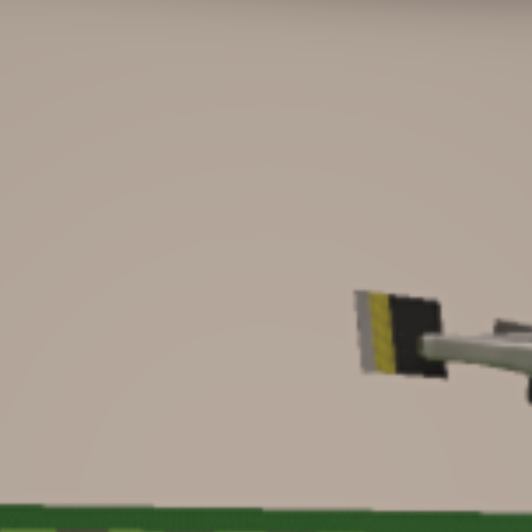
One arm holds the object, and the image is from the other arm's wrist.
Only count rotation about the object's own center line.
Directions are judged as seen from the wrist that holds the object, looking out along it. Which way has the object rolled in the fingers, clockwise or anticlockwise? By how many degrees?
26 deg clockwise
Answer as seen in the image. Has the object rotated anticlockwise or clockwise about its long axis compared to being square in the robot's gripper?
Anticlockwise
